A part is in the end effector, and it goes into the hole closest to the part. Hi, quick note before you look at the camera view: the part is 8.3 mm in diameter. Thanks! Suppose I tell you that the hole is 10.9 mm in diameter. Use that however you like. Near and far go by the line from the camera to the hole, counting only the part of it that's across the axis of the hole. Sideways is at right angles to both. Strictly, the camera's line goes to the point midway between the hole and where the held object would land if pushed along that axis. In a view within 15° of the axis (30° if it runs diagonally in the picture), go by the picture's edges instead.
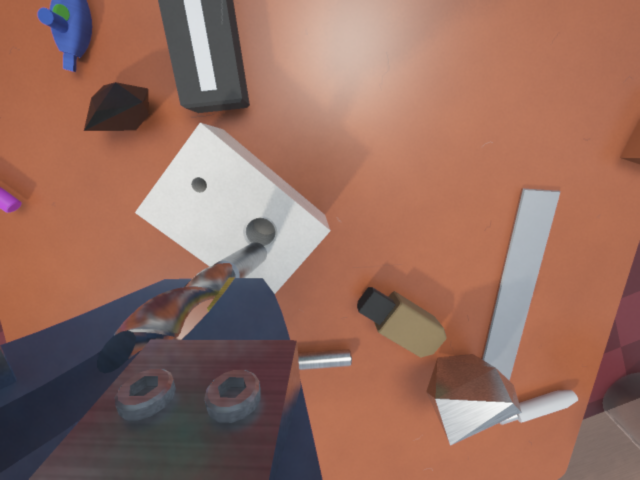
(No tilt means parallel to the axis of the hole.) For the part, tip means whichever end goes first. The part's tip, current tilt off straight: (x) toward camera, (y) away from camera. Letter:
y

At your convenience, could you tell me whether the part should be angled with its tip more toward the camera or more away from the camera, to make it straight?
Toward

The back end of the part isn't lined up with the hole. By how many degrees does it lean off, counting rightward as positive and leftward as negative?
-9°

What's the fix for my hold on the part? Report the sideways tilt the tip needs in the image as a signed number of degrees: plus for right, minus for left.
-9°

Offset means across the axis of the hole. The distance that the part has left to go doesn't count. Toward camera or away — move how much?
7.4 mm toward the camera.

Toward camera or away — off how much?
7.4 mm away from the camera.
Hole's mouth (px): [260, 232]
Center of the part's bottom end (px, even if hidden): [256, 253]
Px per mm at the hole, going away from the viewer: 2.6
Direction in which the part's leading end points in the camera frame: [0.07, -0.15, 0.99]
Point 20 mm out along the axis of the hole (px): [251, 248]
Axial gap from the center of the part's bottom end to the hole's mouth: 1.1 mm
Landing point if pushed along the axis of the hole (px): [257, 252]
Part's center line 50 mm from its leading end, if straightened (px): [222, 324]
